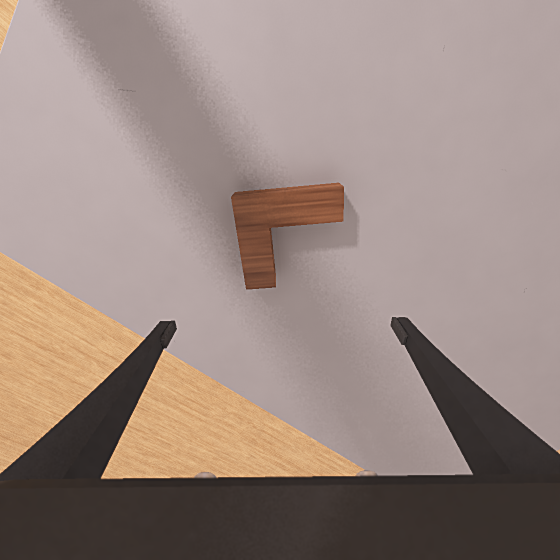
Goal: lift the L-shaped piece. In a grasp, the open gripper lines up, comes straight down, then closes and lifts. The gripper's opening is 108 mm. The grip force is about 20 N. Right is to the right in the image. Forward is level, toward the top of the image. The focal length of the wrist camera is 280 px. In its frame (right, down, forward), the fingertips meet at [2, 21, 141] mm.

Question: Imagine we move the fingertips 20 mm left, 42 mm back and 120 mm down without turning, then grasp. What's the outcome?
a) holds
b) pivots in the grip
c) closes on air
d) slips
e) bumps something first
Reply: a
